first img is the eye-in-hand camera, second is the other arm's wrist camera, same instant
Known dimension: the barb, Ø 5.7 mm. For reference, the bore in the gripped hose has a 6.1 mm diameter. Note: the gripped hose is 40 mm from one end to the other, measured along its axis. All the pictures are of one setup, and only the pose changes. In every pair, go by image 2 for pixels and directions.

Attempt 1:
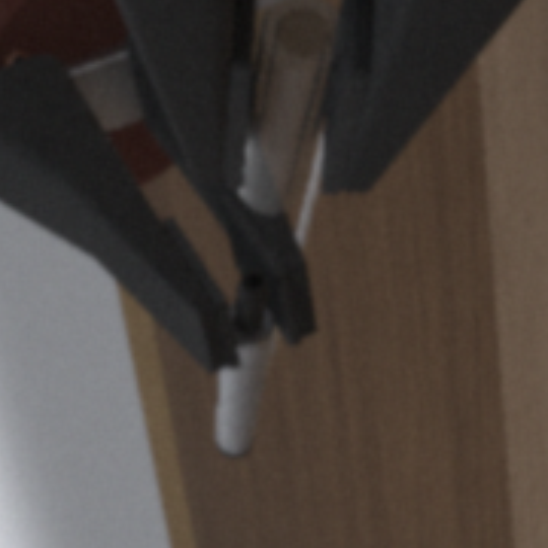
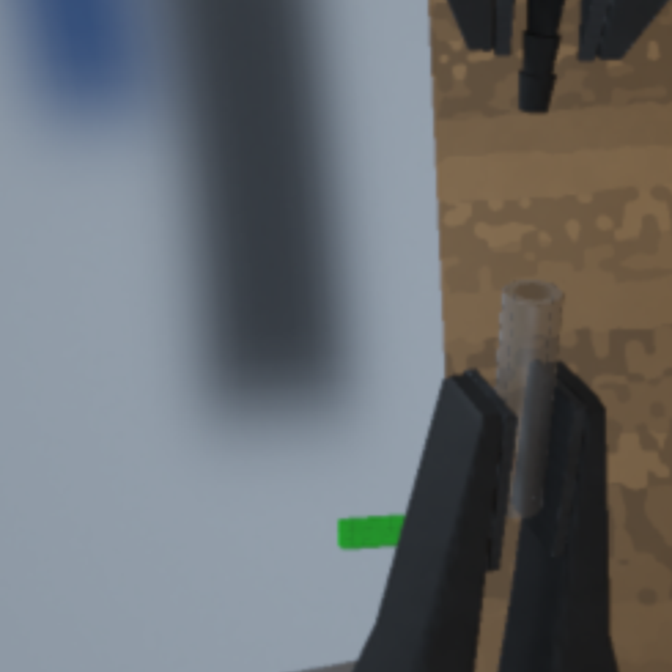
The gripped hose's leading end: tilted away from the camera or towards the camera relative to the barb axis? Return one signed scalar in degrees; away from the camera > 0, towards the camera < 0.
-1
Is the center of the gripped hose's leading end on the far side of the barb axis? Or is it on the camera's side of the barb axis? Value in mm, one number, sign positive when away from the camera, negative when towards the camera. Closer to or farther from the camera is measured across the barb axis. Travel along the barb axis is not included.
-3.8

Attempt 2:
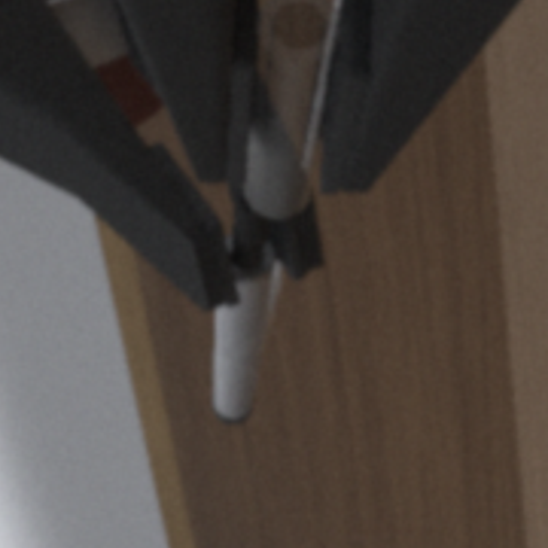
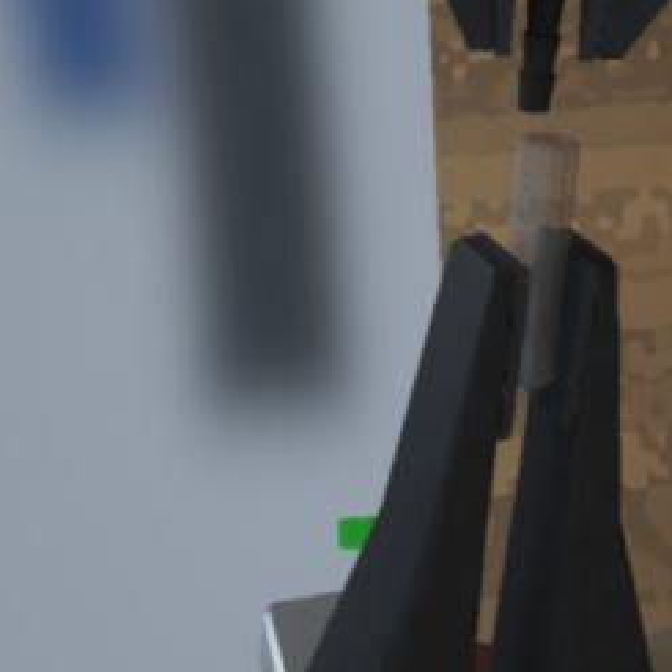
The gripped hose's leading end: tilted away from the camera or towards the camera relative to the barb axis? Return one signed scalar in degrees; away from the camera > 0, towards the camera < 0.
2
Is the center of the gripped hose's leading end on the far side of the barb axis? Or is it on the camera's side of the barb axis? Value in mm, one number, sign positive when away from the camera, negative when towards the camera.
1.8
